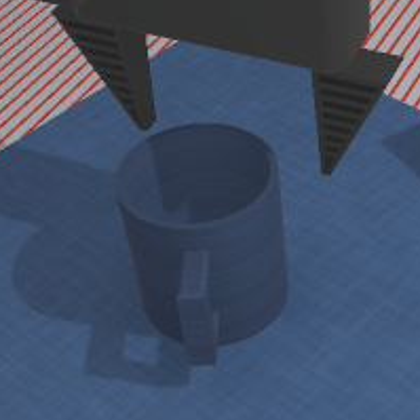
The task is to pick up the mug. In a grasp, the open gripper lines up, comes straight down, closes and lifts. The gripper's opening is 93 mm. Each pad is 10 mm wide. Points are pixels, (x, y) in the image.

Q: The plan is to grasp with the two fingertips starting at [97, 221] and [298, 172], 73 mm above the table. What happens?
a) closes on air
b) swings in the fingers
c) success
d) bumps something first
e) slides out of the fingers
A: c
